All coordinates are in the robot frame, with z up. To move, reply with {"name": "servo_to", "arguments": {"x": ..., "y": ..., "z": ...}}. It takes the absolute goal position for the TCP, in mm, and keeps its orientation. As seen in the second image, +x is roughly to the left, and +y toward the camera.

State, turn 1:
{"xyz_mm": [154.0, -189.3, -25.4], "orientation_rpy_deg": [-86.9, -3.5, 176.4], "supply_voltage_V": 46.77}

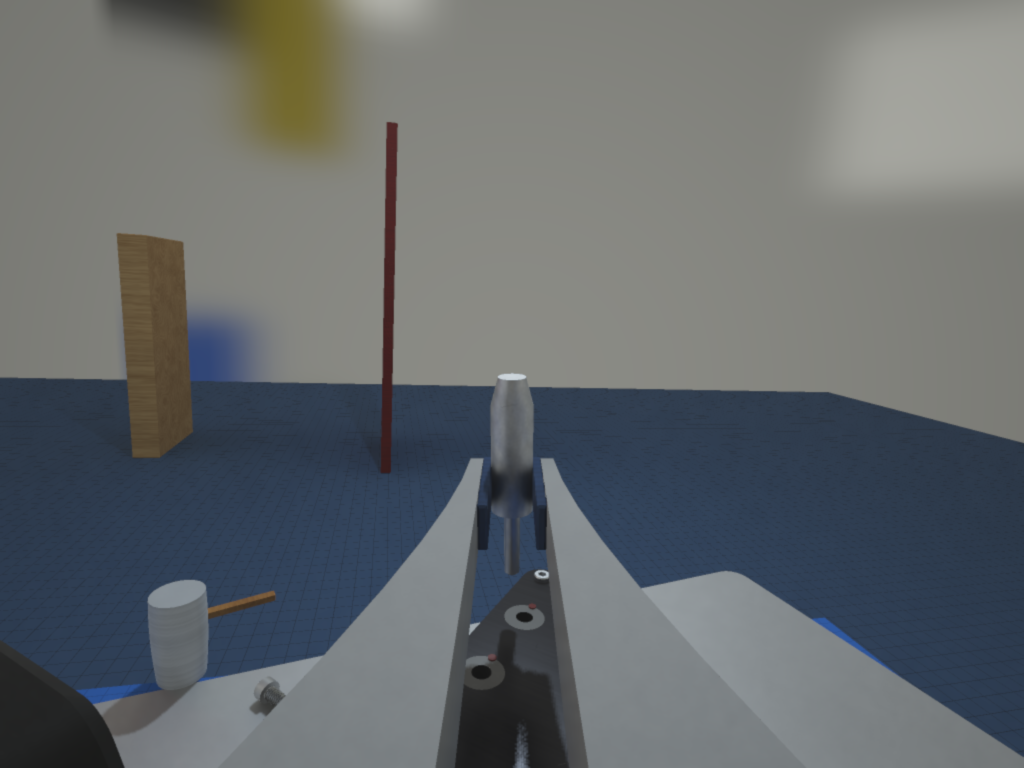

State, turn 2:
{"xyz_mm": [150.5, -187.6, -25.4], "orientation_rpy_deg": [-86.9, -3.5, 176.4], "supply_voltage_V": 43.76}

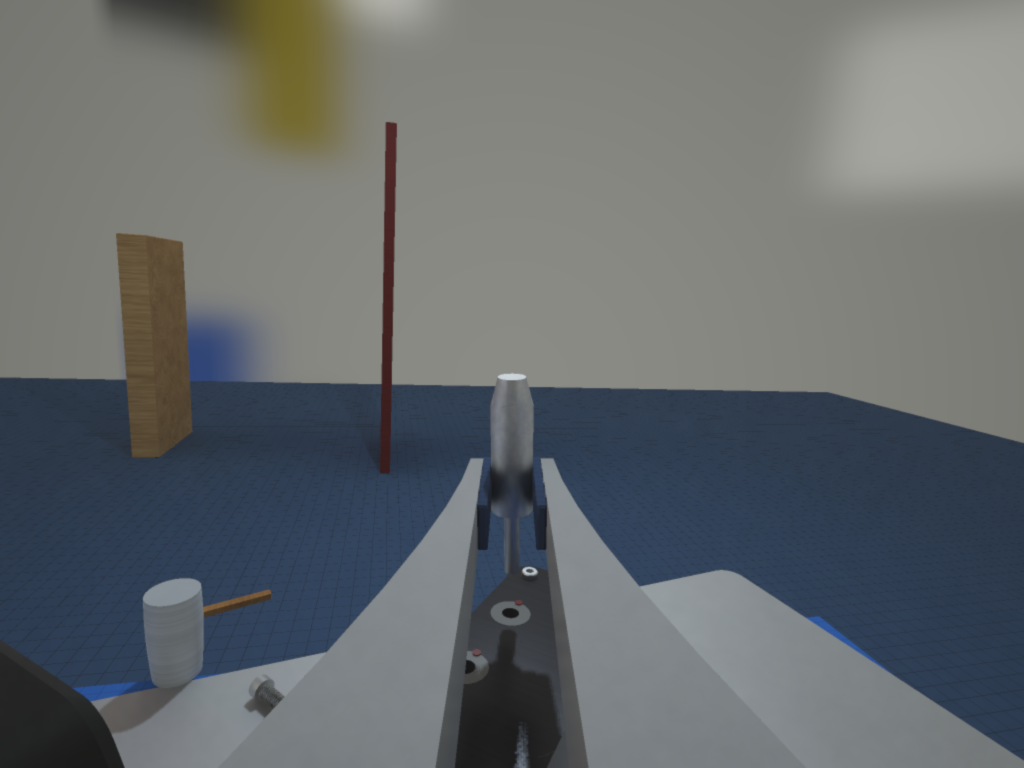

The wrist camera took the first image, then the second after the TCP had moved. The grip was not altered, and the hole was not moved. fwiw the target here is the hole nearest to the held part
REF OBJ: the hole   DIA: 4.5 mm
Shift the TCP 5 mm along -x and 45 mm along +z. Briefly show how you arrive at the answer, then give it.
Now at [150.5, -187.6, -25.4]
Move by [-5.0, 0.0, 45.0]
x: 150.5 - 5.0 = 145.5
y: -187.6 + 0.0 = -187.6
z: -25.4 + 45.0 = 19.6
So: {"name": "servo_to", "arguments": {"x": 145.5, "y": -187.6, "z": 19.6}}
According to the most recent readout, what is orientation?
[-86.9, -3.5, 176.4]
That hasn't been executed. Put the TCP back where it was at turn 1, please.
{"name": "servo_to", "arguments": {"x": 154.0, "y": -189.3, "z": -25.4}}
